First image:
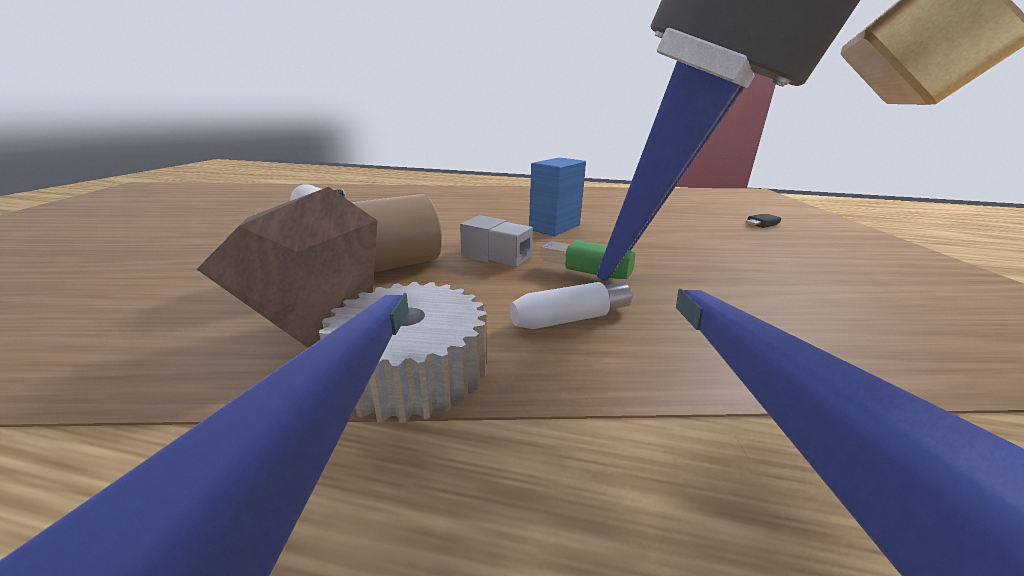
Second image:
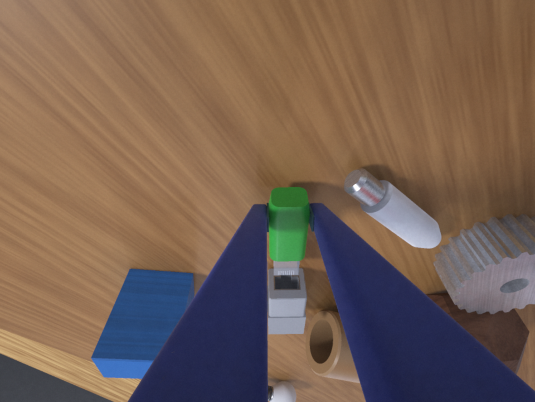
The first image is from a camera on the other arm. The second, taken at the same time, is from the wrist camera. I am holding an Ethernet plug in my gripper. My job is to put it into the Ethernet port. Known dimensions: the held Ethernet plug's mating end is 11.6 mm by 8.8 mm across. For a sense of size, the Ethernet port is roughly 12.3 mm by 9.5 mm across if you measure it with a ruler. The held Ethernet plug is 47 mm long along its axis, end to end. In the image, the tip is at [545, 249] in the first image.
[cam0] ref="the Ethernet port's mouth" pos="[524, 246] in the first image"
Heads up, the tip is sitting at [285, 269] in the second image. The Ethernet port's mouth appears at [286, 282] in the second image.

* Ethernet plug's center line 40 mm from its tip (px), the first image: [617, 263]
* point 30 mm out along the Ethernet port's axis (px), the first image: [575, 257]
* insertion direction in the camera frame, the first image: [-0.87, -0.23, 0.43]
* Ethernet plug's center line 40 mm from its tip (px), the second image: [288, 210]
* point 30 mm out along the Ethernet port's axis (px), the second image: [288, 244]
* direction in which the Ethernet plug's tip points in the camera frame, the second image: [0.01, 0.75, 0.67]
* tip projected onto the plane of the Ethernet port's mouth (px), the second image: [285, 283]
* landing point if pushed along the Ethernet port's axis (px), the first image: [525, 245]
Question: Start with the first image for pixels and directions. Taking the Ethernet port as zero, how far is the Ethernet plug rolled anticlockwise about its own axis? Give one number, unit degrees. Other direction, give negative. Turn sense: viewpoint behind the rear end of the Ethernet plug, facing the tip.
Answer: 0
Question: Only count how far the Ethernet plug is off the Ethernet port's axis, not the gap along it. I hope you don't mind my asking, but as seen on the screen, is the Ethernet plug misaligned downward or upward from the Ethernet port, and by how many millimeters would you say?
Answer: Upward, 0.9 mm
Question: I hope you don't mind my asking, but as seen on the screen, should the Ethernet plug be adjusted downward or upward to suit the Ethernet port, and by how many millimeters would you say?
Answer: Downward, 0.9 mm
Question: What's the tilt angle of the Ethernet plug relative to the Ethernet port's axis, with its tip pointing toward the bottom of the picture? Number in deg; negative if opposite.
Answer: 1
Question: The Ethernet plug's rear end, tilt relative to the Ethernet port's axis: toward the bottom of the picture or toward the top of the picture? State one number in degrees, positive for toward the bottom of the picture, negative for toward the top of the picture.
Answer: -1
